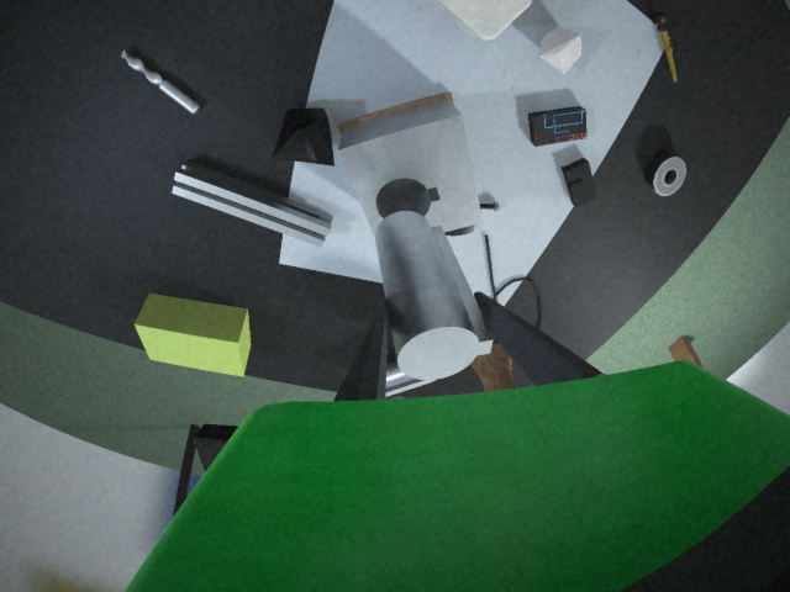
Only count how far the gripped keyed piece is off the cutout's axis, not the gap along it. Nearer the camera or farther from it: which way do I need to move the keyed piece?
Nearer the camera.
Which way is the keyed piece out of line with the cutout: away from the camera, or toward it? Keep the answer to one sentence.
It is out of line away from the camera.
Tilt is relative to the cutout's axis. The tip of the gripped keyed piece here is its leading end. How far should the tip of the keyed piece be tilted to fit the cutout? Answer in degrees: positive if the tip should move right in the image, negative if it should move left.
+5°
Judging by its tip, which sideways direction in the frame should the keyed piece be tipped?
Right
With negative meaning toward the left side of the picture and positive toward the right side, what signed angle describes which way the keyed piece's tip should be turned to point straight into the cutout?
+5°
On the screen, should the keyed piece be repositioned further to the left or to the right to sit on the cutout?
It should be repositioned further to the right.
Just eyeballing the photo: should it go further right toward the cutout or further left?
It should go further right.
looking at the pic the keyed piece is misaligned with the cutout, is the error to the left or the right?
to the left
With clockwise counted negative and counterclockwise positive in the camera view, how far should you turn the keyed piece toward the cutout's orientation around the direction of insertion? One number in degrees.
+14°
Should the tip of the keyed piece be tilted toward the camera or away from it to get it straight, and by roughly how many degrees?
Toward the camera, 3°
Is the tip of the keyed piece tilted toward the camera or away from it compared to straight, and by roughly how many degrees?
Away from the camera, 3°
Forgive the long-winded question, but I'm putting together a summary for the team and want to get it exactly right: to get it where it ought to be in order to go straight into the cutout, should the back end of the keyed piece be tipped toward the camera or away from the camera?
Away
